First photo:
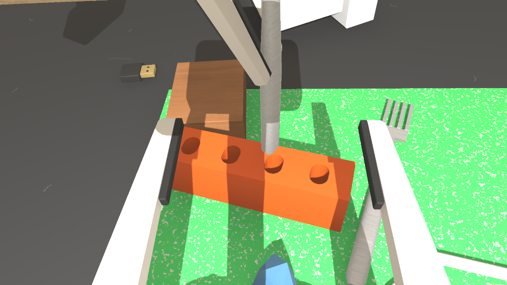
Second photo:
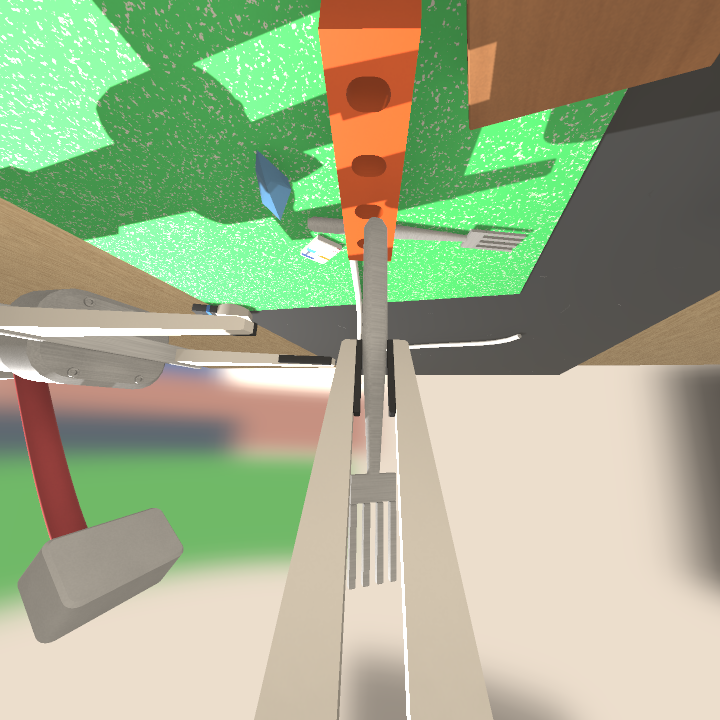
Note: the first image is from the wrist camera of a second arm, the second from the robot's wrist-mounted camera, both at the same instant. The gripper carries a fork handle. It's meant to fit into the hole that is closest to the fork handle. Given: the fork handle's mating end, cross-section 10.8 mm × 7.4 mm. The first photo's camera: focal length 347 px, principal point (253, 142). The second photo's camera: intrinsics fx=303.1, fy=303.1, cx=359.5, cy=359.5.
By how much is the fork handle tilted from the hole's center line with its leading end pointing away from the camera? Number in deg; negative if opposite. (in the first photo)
-1

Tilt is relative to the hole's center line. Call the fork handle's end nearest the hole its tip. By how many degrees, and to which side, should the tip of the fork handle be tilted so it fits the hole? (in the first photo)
2° to the right

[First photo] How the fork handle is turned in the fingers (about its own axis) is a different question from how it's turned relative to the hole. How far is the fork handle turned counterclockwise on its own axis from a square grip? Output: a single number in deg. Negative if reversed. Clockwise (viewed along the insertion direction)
-22

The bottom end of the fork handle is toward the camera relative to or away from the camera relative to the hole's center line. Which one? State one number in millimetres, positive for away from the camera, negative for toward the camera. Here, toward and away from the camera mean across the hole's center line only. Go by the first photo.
4.1

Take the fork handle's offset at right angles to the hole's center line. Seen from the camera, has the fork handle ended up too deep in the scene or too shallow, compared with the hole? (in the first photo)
Too deep

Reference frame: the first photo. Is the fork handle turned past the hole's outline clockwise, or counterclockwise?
clockwise

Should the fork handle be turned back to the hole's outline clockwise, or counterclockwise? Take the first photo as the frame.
counterclockwise
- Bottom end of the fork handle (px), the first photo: (270, 150)
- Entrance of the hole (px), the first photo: (273, 163)
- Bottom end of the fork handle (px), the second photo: (376, 220)
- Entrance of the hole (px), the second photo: (369, 212)
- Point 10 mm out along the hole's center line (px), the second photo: (368, 231)
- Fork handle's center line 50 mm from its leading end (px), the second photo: (374, 327)
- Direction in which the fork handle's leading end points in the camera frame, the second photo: [0.02, -0.98, 0.18]
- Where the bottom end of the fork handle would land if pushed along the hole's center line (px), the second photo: (376, 207)
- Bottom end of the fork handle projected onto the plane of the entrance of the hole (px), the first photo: (270, 158)
